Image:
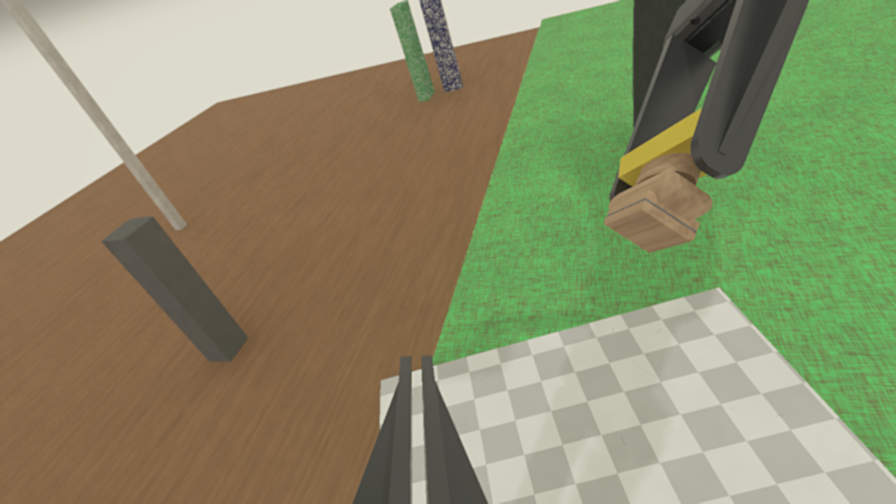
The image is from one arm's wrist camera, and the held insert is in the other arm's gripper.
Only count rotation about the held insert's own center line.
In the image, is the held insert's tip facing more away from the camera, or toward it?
toward
